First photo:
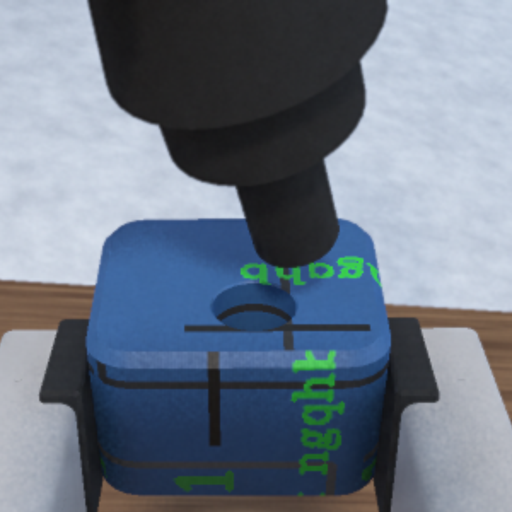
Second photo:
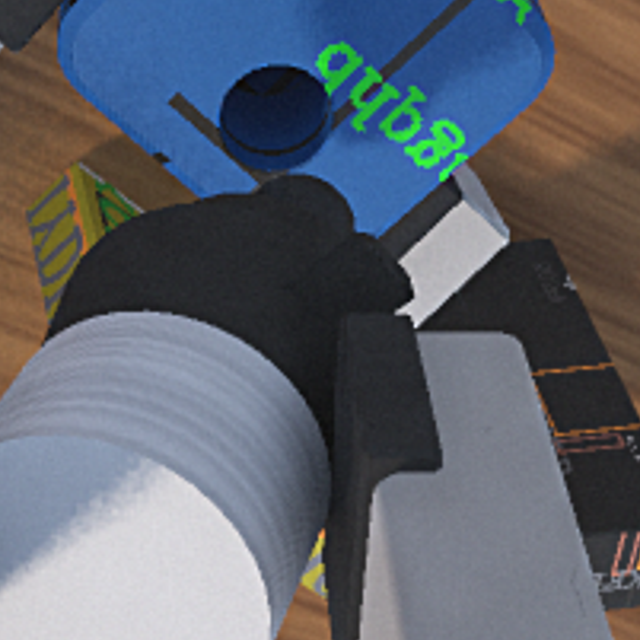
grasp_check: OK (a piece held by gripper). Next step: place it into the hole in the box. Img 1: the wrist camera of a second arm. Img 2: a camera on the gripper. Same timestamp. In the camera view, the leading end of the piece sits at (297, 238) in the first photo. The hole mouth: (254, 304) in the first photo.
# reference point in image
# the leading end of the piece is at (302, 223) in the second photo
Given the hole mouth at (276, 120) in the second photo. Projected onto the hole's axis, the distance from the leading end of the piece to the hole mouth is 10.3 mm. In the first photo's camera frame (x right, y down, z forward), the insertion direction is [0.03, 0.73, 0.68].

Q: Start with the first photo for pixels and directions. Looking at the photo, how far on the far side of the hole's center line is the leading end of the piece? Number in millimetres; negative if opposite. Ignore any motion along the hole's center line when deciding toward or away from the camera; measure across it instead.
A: -1.9
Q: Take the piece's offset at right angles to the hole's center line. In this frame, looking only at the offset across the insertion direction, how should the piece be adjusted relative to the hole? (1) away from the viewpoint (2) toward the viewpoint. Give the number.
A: 1
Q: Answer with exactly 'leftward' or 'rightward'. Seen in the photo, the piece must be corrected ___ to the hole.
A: leftward
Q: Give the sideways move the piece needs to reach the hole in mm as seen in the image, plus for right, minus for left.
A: -4.7 mm
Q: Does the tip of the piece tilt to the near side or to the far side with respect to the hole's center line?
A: Far side
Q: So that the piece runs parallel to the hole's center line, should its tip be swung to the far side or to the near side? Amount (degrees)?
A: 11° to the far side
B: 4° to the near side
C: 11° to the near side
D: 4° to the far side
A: C
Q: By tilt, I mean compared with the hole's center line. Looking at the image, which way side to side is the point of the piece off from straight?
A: Right
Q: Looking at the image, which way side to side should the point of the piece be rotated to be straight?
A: Left
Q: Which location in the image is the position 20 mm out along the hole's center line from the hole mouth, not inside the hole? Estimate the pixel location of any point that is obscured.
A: (256, 149)
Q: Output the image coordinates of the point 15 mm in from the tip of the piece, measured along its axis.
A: (267, 128)
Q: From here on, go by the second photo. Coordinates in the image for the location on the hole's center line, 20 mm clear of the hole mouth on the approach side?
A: (288, 228)
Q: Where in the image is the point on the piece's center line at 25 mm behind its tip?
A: (222, 362)
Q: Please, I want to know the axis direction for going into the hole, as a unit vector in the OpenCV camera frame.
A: [0.03, -0.64, 0.77]
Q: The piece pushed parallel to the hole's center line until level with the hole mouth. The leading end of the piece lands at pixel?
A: (295, 168)
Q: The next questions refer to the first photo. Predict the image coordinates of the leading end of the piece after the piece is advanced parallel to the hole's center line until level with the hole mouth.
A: (293, 314)
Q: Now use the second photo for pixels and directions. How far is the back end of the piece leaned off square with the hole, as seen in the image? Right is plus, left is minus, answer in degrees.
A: -17°
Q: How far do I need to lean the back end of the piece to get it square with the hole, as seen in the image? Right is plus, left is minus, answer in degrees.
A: 17°
